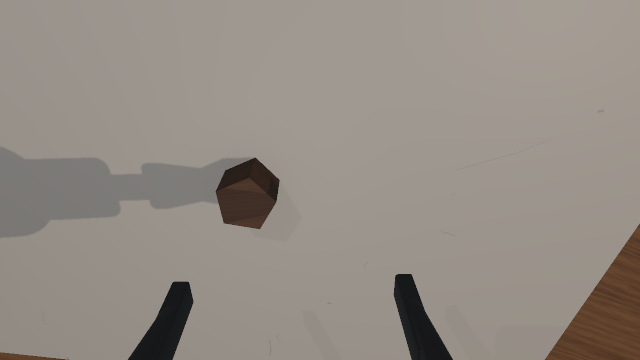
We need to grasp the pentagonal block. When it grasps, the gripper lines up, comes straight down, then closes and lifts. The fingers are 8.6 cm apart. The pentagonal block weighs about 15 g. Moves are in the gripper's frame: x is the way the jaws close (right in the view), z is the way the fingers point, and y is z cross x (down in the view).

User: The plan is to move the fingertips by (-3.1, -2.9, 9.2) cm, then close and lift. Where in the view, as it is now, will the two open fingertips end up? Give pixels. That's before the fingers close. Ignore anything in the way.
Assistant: (173, 148) and (315, 144)

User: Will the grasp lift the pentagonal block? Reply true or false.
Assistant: false

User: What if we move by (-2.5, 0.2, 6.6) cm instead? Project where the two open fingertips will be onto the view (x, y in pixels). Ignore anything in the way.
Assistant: (180, 214) and (327, 210)

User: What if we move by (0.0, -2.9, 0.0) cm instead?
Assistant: (178, 234) and (399, 227)
